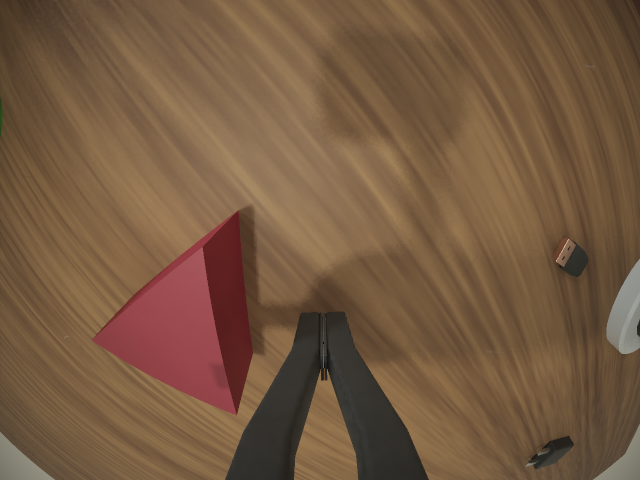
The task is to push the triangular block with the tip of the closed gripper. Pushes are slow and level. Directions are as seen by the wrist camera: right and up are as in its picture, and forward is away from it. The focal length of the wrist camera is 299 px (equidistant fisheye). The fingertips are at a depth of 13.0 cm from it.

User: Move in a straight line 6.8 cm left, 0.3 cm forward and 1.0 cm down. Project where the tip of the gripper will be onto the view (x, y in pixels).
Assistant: (186, 335)

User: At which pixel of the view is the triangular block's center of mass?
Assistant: (188, 316)

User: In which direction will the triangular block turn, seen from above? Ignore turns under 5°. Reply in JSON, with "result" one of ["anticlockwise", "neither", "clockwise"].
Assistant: {"result": "clockwise"}

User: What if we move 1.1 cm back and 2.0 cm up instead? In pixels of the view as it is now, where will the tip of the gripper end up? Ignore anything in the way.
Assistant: (323, 283)

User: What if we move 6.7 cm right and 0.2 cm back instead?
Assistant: (462, 319)
